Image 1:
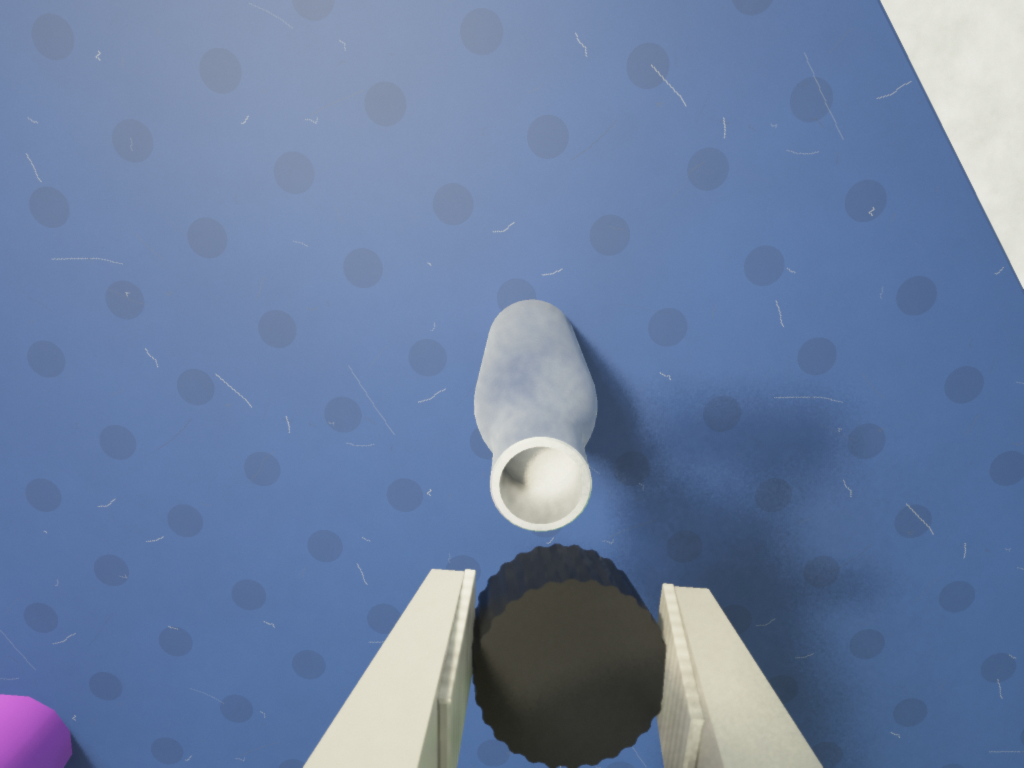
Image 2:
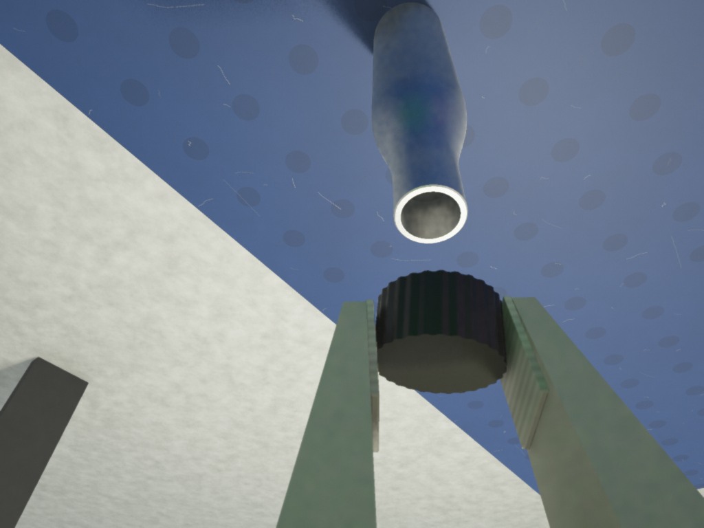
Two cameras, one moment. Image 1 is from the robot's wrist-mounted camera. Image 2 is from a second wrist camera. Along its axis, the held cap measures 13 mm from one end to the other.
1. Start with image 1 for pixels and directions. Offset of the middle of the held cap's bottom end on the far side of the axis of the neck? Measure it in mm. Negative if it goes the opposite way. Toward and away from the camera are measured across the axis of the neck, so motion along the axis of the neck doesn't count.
5.9
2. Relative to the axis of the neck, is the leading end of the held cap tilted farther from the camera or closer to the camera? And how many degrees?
farther, 9°
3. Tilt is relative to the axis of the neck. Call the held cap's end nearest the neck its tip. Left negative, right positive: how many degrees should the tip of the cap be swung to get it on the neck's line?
6°
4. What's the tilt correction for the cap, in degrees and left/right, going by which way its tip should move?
6° right
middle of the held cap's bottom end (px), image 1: (557, 627)
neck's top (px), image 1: (540, 485)
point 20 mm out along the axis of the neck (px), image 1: (544, 533)
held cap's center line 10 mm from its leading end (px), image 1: (568, 661)
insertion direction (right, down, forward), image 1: [0.02, -0.26, 0.97]
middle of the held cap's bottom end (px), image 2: (438, 306)
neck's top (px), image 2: (430, 216)
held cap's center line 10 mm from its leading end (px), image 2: (437, 350)
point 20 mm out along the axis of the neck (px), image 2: (436, 267)
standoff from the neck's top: 37.7 mm
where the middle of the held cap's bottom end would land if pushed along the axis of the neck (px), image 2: (425, 198)
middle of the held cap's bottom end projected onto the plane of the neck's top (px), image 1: (548, 513)
